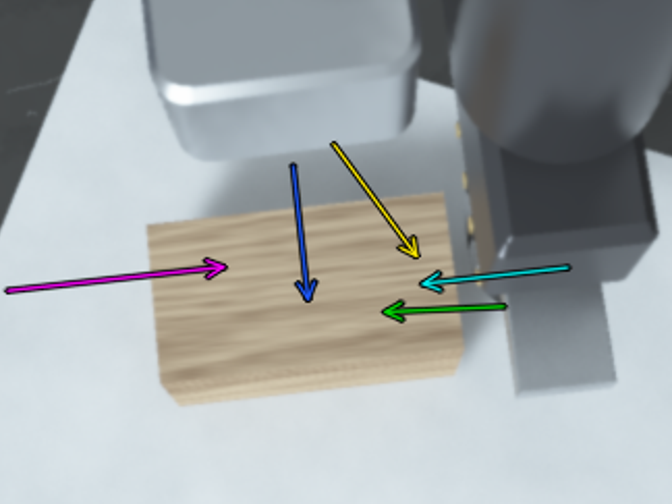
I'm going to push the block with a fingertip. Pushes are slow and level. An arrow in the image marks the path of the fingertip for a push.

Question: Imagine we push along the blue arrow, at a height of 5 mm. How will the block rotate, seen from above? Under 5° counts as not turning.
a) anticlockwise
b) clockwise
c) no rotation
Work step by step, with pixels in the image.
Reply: The push goes from [293, 165] to [308, 299].
In the image, it goes mostly down.
The center of mass is at [306, 303]. Projected to the push's height, it's at [308, 313].
The push's line passes through the center of mass.
Pushing down, through the center of mass, slides it with almost no turn.
Answer: c
